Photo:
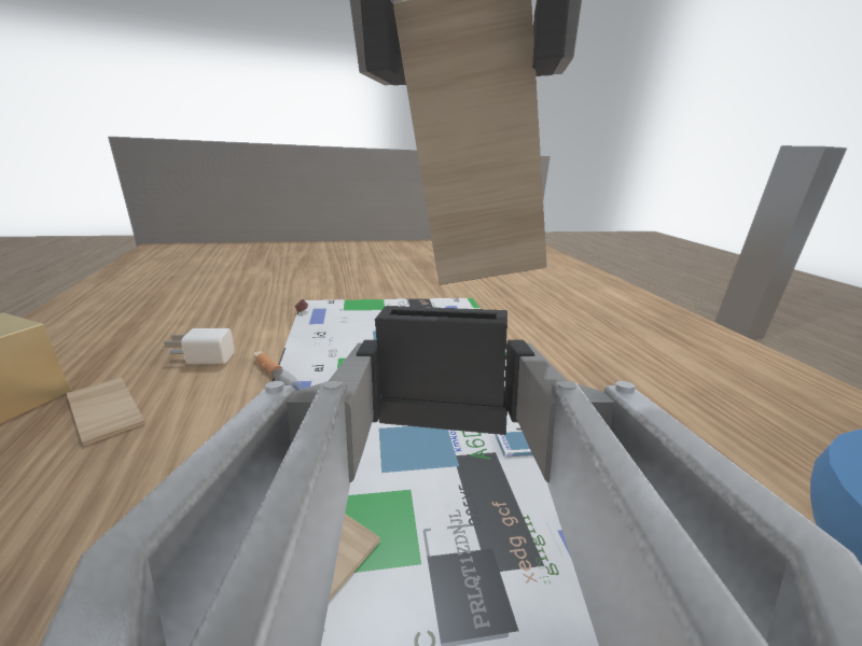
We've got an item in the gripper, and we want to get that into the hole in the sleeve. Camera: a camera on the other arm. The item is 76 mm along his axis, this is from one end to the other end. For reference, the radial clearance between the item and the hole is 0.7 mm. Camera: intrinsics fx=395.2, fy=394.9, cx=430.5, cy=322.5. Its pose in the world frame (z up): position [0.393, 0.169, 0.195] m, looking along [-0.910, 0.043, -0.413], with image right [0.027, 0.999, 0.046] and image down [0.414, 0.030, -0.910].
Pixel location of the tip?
(491, 275)
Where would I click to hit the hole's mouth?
(441, 313)
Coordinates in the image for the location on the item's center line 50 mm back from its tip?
(473, 105)
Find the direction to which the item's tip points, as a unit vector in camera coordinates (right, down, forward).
[0.16, 0.92, 0.37]
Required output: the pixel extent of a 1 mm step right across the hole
2.9
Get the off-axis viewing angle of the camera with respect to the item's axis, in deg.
74°
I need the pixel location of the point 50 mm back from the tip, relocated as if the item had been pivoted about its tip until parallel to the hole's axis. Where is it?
(497, 102)
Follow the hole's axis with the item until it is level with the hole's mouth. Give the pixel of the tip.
(490, 312)
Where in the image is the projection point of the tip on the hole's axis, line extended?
(441, 277)
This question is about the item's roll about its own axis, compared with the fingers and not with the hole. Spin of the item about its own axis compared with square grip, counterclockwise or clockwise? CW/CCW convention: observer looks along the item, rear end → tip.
Counterclockwise
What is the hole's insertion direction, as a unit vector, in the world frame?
[0.02, 0.07, -1.00]
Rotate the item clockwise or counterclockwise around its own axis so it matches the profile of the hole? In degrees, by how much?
Clockwise, 11°
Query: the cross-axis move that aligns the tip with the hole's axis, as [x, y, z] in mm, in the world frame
[-0.3, -16.7, -1.3]
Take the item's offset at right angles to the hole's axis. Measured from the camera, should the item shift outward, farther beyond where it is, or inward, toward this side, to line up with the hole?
Inward
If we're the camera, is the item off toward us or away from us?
away from us
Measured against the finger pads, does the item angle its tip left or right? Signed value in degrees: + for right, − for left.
8
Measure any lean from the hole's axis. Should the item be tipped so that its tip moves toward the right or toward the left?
Its tip should move toward the left.
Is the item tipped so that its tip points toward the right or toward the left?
Its tip points toward the right.
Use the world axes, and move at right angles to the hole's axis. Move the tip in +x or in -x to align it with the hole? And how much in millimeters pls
-x, 0.3 mm
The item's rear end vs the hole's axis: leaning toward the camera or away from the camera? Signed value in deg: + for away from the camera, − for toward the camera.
1
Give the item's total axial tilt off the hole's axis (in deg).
8°
